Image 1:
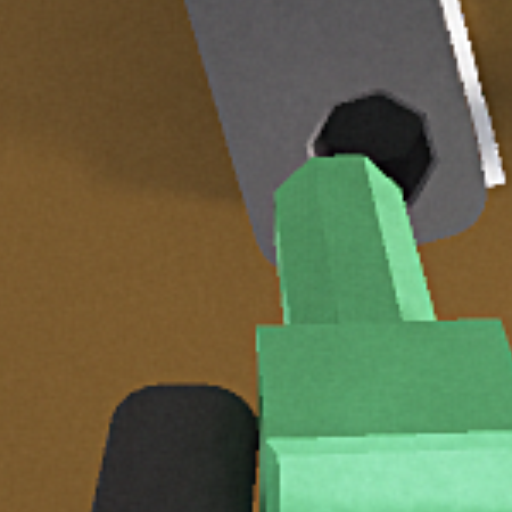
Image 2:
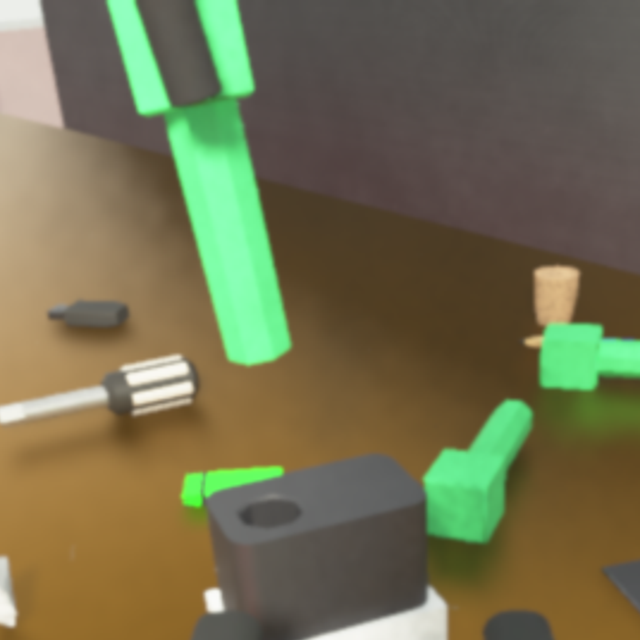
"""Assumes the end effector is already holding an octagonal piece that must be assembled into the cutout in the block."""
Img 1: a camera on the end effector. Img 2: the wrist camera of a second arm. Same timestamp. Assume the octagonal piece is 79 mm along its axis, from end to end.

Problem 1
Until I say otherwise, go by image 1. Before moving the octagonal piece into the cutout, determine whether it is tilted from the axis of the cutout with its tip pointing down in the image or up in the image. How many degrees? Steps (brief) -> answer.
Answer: Tip at (337, 215)
50 mm back along its center line: (373, 405)
If it were straight, that would be at (325, 343)
The difference has a component of 63.4 px down in the image
At about 10.36 px/mm, that's 63.4 / 10.36 = 6.1 mm
Its tail end leans asin(6.1 / 50) = 7° that way, so its tip points up in the image
So: 7° up

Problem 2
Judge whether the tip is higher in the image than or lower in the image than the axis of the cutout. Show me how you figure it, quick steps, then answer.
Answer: Tip at (337, 215), cutout at (372, 153)
Gap along the axis ≈ 40.8 mm
Pushed straight in, it lands at (344, 142)
Its miss has a component of 11.1 px up in the image
Scale that way ≈ 7.47 px/mm
Offset = 11.1 / 7.47 = 1.5 mm
So: Higher

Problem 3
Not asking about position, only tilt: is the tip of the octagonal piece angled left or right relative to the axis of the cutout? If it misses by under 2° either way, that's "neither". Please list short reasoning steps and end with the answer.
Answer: Tip at (337, 215)
50 mm back along its center line: (373, 405)
If it were straight, that would be at (325, 343)
The difference has a component of 47.6 px right
At about 10.88 px/mm, that's 47.6 / 10.88 = 4.4 mm
Its tail end leans asin(4.4 / 50) = 5° that way, so its tip points left
So: Left
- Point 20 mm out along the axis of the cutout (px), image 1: (371, 187)
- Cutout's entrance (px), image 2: (270, 511)
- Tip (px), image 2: (259, 347)
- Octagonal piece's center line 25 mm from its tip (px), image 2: (233, 241)
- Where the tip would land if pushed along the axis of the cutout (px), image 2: (275, 503)
